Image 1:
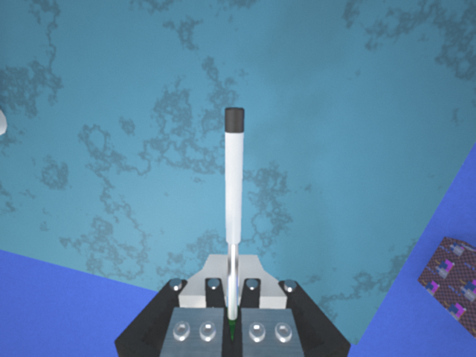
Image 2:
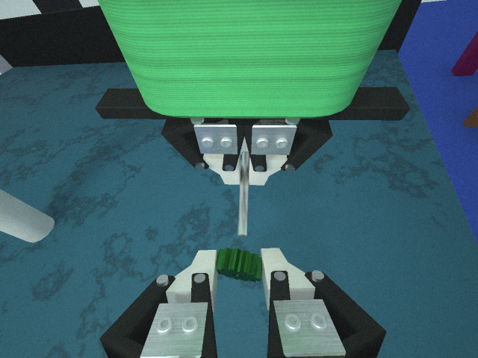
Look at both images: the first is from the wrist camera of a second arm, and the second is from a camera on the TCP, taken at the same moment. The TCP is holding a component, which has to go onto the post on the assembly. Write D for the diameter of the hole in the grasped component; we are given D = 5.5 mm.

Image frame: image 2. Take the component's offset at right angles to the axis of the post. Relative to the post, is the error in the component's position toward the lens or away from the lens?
Away from the lens
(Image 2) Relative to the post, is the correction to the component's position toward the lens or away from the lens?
Toward the lens
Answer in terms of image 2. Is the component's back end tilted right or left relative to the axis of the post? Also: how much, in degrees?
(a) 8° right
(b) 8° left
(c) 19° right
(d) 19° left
b
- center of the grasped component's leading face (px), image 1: (231, 320)
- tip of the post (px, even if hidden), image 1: (232, 315)
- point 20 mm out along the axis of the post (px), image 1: (232, 337)
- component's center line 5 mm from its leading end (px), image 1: (230, 326)
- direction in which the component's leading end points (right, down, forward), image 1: [0.15, -0.93, -0.33]
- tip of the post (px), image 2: (242, 236)
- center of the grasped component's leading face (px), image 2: (240, 255)
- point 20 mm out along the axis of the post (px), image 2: (241, 279)
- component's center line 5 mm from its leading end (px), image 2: (238, 265)
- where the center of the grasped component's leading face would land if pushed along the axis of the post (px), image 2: (241, 238)
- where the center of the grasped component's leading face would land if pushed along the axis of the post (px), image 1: (231, 310)
